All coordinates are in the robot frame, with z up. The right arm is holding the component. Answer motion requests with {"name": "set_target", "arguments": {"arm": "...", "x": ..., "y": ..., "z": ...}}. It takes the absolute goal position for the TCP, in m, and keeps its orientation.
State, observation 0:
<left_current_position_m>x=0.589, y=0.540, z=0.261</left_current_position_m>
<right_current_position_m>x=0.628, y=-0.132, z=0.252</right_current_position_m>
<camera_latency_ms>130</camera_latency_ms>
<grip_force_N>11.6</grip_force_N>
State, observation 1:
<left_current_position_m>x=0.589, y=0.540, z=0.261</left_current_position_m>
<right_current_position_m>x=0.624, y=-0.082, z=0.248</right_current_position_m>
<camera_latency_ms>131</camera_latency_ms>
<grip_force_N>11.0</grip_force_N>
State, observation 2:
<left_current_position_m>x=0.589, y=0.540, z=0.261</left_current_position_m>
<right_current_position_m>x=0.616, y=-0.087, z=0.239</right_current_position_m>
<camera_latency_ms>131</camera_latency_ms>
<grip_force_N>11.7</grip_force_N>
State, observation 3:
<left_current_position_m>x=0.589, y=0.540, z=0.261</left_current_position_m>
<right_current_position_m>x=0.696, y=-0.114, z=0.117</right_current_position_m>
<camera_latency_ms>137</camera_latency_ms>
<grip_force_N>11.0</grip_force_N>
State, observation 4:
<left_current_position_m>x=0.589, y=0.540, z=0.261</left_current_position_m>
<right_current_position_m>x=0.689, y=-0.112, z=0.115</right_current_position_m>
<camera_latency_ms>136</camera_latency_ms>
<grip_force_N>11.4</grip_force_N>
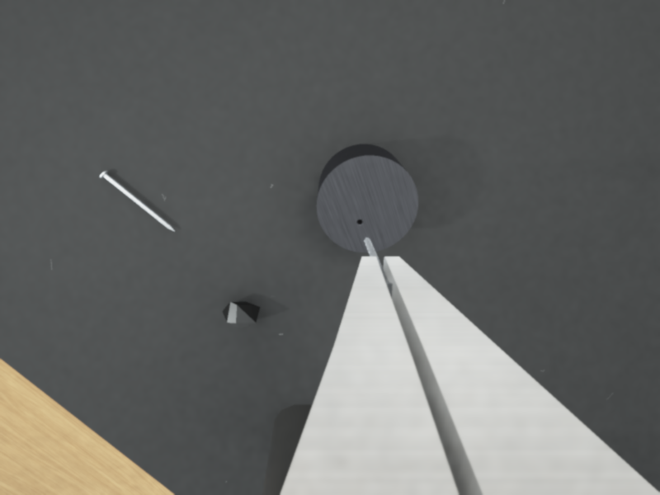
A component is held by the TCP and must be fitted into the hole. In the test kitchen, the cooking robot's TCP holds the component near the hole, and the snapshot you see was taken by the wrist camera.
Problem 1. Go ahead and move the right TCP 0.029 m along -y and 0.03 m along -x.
{"name": "set_target", "arguments": {"arm": "right", "x": 0.659, "y": -0.141, "z": 0.115}}
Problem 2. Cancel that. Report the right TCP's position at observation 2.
x=0.616, y=-0.087, z=0.239
